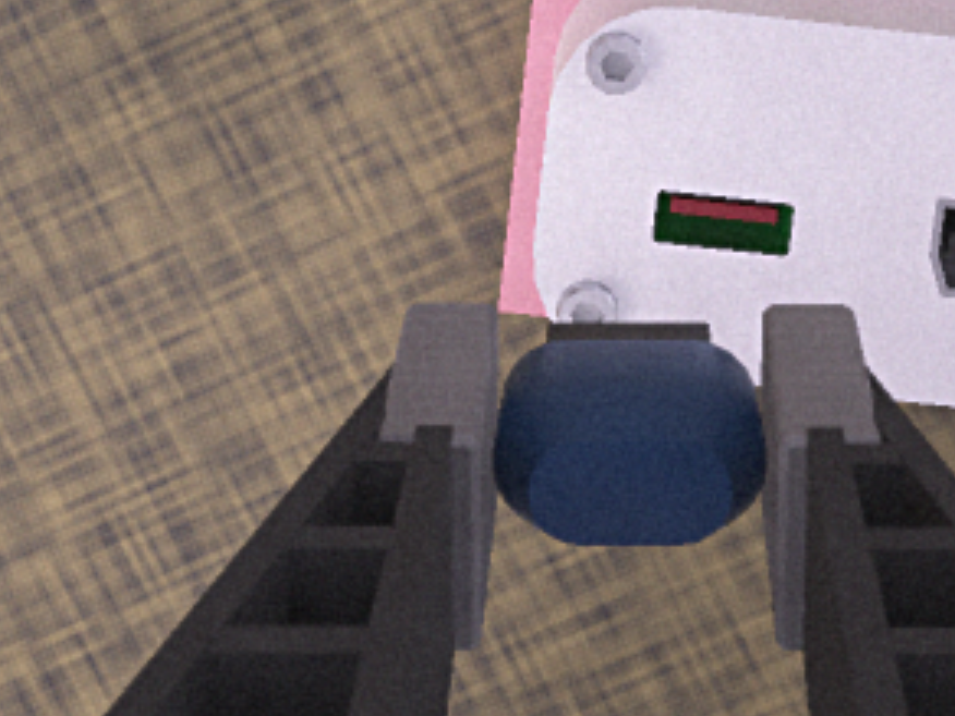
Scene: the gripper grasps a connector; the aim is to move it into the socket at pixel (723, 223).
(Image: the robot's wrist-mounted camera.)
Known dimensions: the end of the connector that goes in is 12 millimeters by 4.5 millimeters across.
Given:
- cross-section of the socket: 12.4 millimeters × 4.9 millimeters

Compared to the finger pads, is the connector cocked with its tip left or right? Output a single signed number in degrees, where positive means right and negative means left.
0

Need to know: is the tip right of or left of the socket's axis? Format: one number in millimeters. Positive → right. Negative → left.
-8.3

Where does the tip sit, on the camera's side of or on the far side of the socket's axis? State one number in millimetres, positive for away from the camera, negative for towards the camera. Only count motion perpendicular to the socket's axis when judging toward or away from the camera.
-4.0

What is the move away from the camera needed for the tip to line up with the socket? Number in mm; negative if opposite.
+4.0

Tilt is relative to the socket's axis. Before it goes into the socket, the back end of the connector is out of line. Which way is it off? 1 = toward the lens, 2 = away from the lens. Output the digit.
1

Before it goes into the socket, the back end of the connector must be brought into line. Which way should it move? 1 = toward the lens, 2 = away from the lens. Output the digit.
2

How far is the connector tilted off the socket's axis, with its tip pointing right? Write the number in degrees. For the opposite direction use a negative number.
-1

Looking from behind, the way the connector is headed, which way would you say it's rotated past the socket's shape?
Counterclockwise.

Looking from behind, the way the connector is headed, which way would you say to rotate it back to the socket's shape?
Clockwise.
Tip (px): [628, 351]
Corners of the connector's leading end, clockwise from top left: [547, 321], [709, 321], [709, 382], [547, 381]
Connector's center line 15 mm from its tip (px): [629, 417]
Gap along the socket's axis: 36.1 mm
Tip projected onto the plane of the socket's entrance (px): [628, 186]
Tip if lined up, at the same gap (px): [742, 396]
